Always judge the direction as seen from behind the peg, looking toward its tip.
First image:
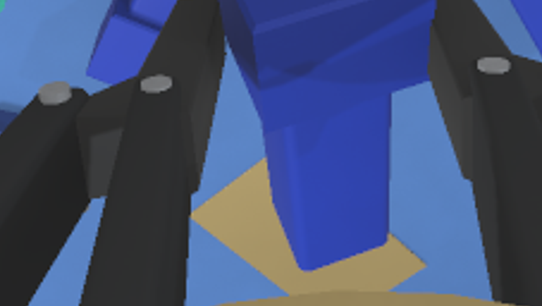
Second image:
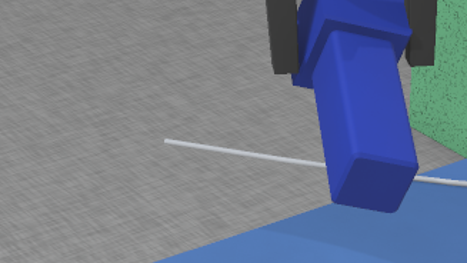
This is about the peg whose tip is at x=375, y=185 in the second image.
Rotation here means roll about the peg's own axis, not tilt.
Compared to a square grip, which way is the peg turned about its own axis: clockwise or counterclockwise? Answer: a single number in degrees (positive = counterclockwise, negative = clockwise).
19
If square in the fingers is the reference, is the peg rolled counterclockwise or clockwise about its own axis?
Counterclockwise
